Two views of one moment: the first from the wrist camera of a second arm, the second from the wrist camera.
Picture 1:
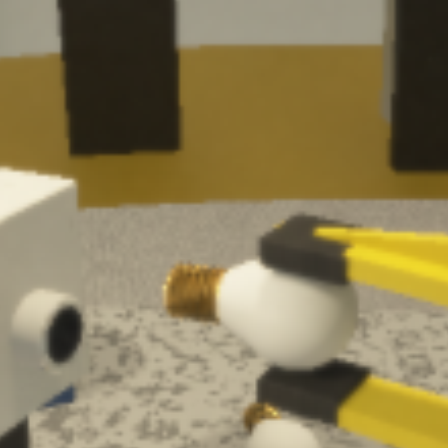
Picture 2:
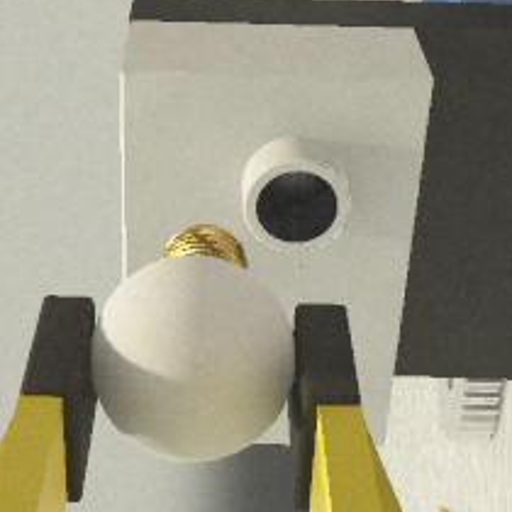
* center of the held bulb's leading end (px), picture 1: (175, 290)
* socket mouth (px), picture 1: (64, 335)
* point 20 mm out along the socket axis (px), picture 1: (140, 355)
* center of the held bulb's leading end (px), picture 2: (205, 261)
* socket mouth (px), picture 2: (296, 207)
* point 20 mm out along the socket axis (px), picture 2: (304, 275)
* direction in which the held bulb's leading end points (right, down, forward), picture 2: [0.06, -0.39, 0.92]
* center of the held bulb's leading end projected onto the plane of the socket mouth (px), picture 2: (208, 174)
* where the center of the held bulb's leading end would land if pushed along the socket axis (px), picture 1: (75, 266)
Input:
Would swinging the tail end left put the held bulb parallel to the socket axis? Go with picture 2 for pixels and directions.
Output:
no
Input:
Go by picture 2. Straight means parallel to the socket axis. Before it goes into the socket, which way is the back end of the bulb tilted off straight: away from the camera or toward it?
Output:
The back end is tilted 7° toward the camera.
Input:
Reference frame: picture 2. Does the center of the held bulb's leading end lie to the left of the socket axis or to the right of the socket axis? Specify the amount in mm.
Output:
13.9 mm left
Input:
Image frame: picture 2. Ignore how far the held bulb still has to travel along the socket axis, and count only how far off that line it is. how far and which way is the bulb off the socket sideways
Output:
13.9 mm left
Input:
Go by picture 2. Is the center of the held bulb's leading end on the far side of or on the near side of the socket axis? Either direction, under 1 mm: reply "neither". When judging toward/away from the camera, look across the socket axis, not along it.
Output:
near side
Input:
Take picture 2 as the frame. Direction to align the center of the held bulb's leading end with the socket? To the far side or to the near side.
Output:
far side
